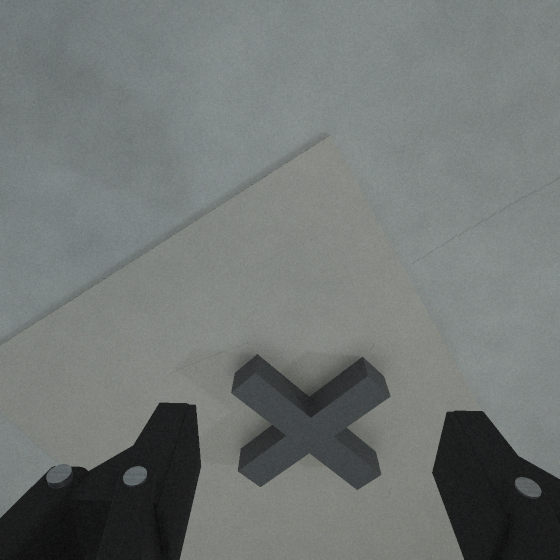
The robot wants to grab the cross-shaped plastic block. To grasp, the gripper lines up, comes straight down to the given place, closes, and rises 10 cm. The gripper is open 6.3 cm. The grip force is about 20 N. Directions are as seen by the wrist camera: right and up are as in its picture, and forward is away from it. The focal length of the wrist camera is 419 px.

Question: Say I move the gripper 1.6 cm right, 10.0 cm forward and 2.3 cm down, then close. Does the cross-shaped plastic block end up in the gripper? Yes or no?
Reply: No

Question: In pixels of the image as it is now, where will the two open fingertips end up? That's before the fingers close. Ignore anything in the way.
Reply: [269, 408] and [394, 411]

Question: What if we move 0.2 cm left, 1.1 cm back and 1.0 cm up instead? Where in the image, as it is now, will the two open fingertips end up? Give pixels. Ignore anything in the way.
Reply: [180, 412] and [447, 419]

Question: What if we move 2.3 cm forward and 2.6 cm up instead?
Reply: [212, 327] and [411, 332]
